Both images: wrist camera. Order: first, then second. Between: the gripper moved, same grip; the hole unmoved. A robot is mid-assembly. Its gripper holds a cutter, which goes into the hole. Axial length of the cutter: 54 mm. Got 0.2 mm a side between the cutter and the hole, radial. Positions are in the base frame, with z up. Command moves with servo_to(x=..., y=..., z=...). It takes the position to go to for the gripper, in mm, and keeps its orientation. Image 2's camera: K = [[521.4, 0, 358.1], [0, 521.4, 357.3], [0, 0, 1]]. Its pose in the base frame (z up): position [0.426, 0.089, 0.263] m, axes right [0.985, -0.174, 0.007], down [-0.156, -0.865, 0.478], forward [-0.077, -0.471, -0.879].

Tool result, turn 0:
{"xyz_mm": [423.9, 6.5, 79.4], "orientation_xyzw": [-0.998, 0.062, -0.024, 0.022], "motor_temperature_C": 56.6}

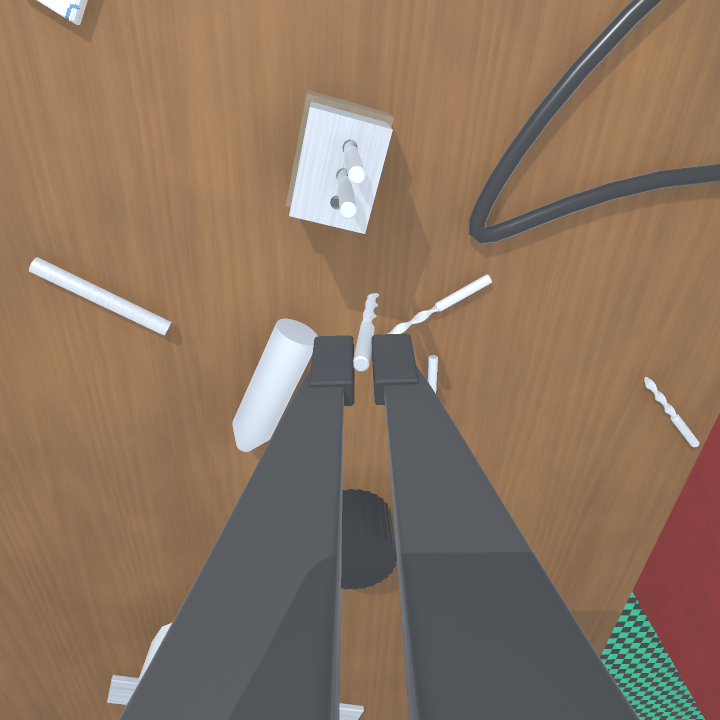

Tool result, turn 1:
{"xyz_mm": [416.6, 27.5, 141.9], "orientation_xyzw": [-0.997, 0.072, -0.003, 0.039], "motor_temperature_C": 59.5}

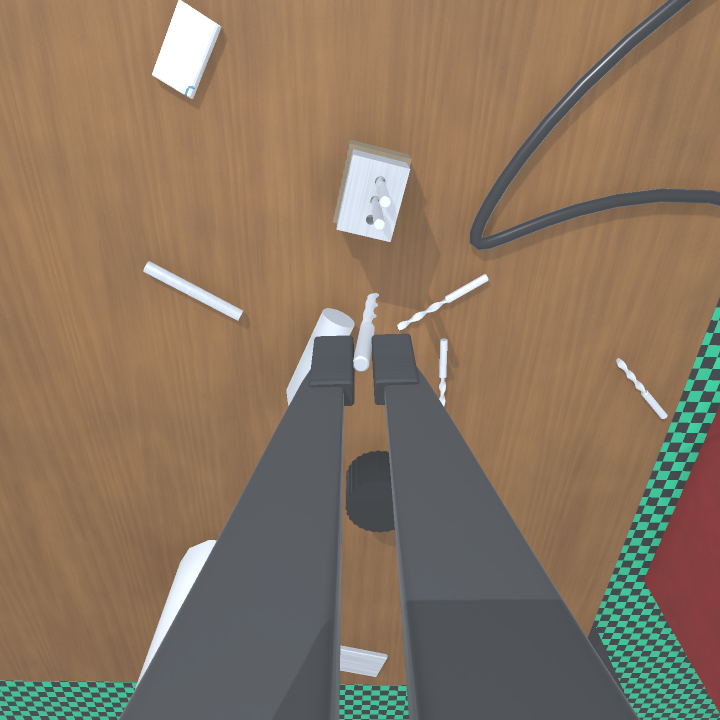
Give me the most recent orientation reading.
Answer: [-0.997, 0.072, -0.003, 0.039]
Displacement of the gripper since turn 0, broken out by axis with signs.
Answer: [-7.3, 21.0, 62.5]
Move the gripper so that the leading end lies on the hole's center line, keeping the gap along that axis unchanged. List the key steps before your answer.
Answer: Now at [416.6, 27.5, 141.9]
Move by [2.5, 9.0, 0.0]
x: 416.6 + 2.5 = 419.1
y: 27.5 + 9.0 = 36.5
z: 141.9 + 0.0 = 141.9
Answer: servo_to(x=419.1, y=36.5, z=141.9)
